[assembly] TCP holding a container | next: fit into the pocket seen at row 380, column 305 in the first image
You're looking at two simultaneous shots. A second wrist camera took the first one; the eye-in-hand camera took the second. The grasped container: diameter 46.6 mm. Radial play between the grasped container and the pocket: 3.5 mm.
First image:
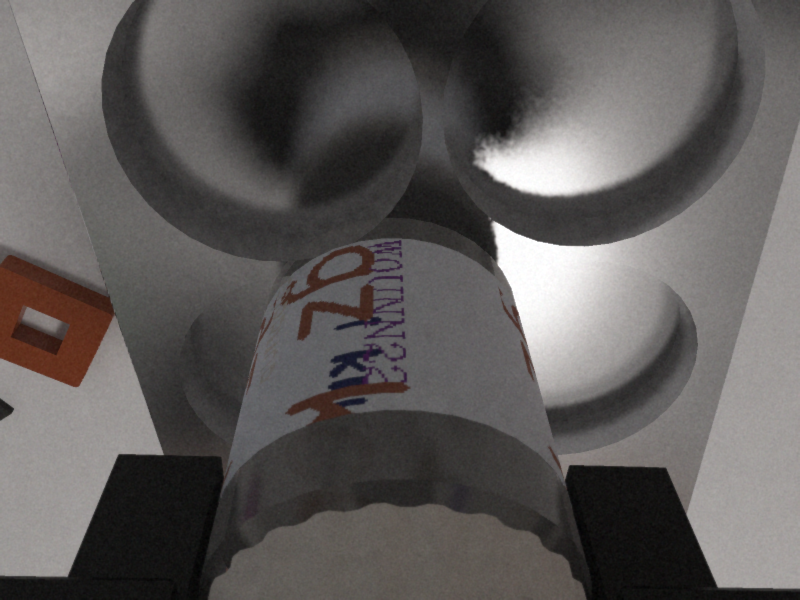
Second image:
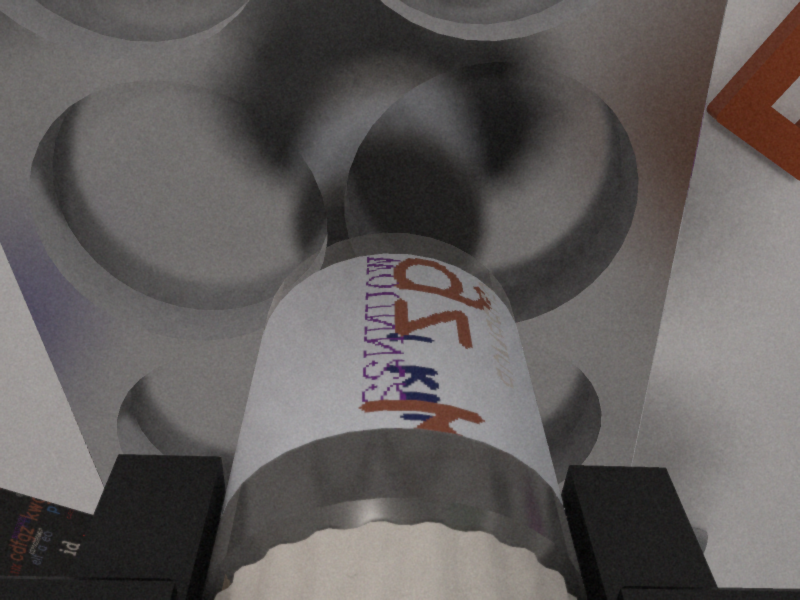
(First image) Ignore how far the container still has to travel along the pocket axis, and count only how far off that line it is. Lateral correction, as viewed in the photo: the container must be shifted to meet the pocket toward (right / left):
Left
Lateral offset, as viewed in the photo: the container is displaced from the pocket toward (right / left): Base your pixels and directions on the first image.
Right
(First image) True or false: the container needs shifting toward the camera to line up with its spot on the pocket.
False
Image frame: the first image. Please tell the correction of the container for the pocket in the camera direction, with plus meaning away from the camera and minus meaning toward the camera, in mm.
+23 mm
